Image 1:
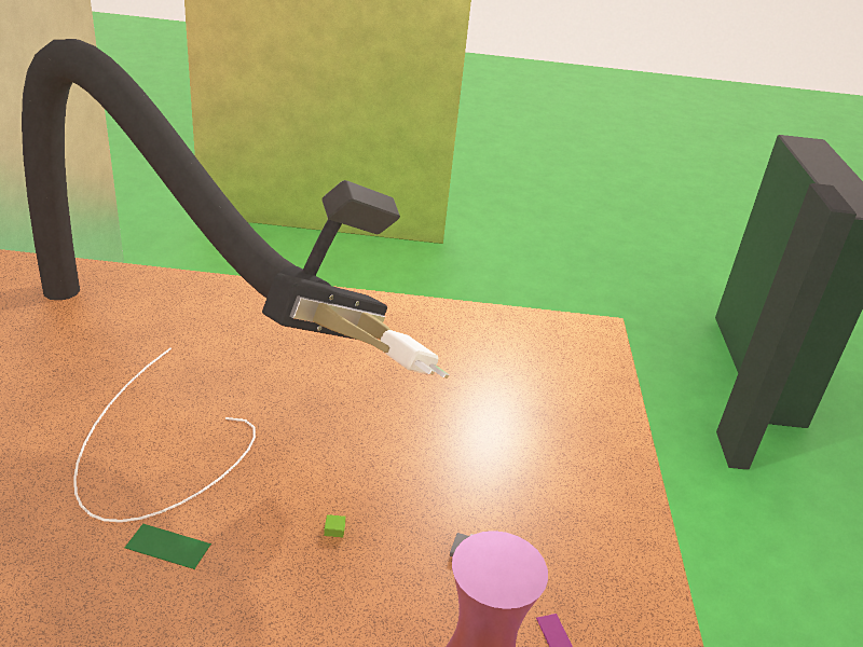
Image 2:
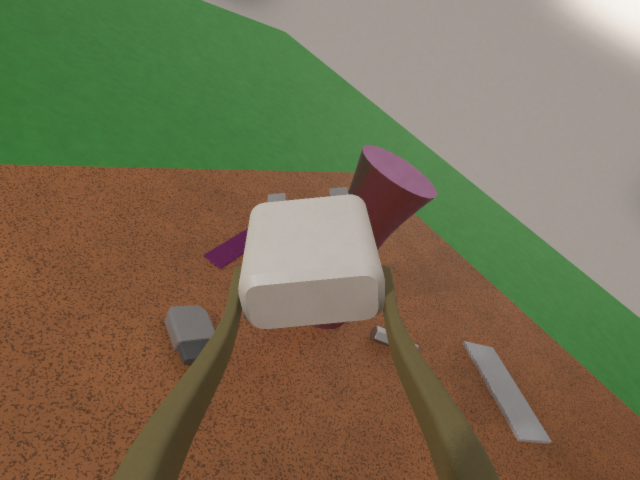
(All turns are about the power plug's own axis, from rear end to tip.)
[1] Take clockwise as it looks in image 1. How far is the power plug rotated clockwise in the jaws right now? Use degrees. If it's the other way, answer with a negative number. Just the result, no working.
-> +4.1

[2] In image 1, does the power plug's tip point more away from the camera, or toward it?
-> Toward

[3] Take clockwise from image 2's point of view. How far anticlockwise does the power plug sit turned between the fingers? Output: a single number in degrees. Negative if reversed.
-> +4.1
